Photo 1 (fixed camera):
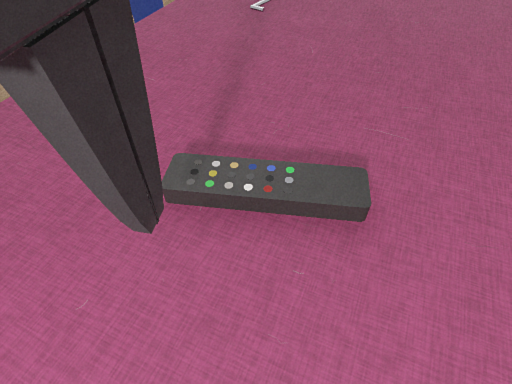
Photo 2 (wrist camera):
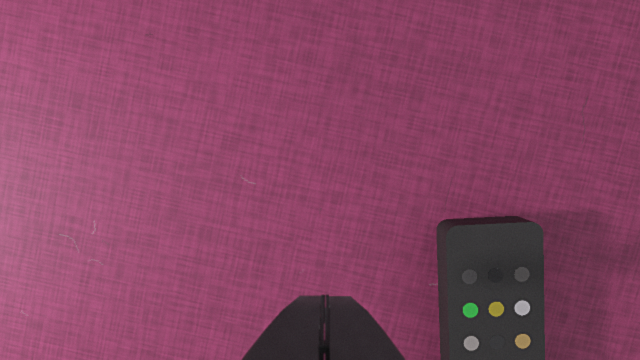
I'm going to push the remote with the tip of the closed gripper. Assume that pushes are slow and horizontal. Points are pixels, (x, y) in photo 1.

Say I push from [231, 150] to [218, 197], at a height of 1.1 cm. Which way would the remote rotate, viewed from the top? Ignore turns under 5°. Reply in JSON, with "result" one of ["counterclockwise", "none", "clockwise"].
{"result": "counterclockwise"}
